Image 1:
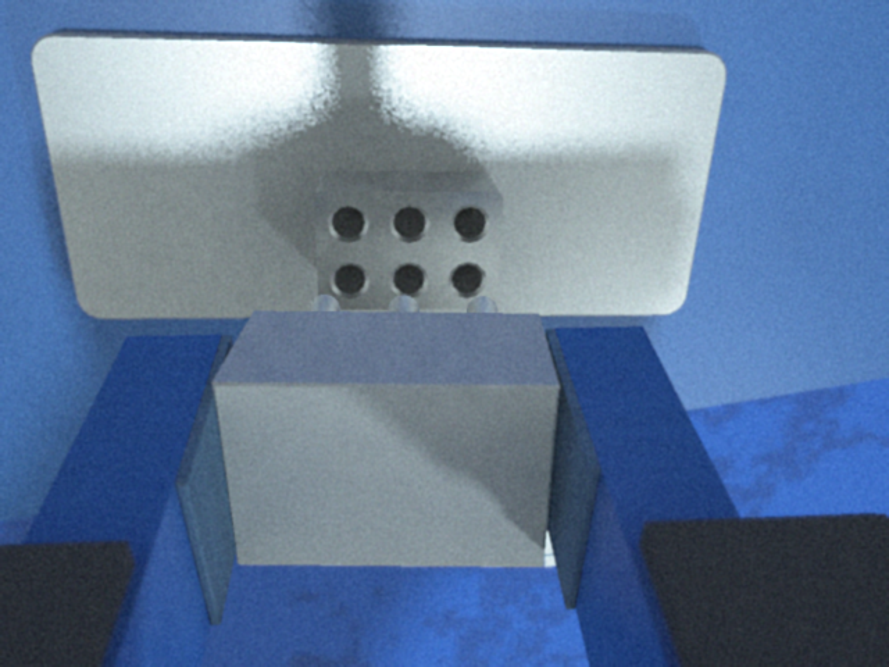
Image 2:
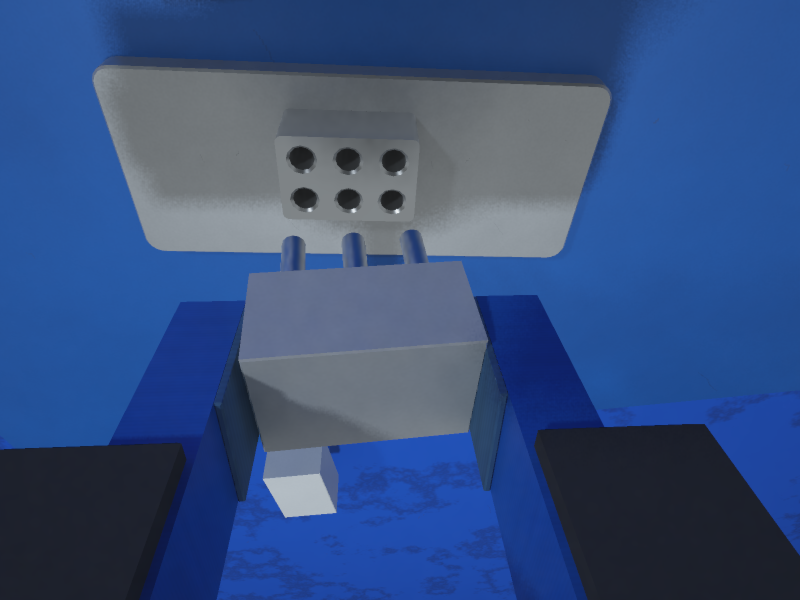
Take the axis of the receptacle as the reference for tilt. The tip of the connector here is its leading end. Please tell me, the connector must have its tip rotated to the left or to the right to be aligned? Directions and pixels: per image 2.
To the right.
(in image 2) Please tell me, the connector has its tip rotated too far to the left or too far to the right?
Too far to the left.
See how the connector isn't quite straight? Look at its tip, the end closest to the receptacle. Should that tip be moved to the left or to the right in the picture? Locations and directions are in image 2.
Right
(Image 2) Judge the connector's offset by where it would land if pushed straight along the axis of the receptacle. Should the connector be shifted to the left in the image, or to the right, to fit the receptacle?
It should be shifted to the left.
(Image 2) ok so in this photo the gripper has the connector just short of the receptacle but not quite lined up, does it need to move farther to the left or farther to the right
farther to the left
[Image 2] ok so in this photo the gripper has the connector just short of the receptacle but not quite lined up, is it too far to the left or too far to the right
too far to the right
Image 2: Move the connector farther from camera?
Yes
